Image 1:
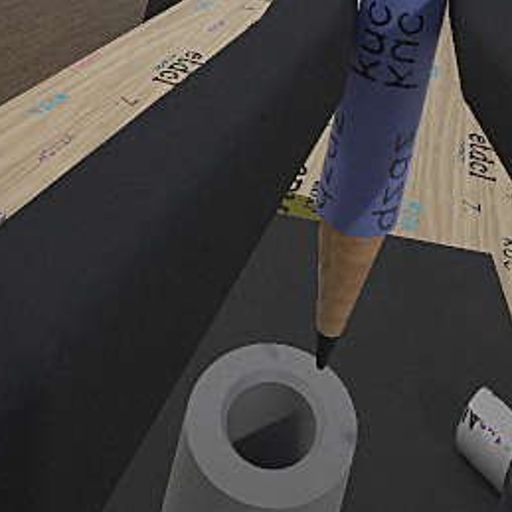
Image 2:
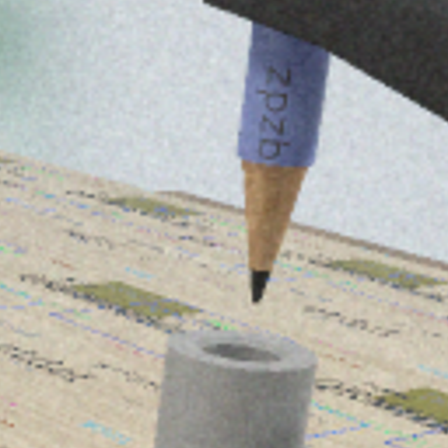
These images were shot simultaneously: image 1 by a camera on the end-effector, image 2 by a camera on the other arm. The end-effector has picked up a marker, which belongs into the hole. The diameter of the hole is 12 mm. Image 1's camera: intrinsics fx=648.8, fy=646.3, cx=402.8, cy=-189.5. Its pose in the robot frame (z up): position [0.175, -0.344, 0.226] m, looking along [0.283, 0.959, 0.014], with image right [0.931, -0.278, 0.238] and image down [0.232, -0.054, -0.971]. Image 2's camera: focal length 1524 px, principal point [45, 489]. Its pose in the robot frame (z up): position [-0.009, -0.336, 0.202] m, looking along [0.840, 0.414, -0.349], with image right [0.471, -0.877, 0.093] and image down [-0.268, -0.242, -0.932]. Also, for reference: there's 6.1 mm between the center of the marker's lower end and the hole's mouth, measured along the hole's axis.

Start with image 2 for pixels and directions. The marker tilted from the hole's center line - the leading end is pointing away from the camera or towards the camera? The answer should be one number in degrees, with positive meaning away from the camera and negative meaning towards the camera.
1
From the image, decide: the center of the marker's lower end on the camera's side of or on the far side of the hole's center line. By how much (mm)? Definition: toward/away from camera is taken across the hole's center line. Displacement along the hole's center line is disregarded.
Far side, 5 mm
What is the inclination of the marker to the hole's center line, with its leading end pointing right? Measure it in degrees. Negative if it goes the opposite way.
1
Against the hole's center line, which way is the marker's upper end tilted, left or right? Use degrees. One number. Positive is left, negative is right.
1
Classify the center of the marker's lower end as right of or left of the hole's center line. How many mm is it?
Right, 1 mm
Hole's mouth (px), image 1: [273, 415]
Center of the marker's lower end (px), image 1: [320, 366]
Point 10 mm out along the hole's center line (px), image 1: [292, 341]
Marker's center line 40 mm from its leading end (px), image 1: [386, 76]
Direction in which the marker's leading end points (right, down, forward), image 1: [-0.22, 0.97, -0.01]
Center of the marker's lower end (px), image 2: [256, 303]
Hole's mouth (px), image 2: [242, 348]
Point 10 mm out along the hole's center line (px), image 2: [251, 283]
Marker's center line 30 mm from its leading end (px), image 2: [283, 101]
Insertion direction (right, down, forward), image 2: [-0.09, 0.93, 0.35]
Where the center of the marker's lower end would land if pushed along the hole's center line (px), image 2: [250, 342]
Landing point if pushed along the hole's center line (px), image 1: [310, 410]
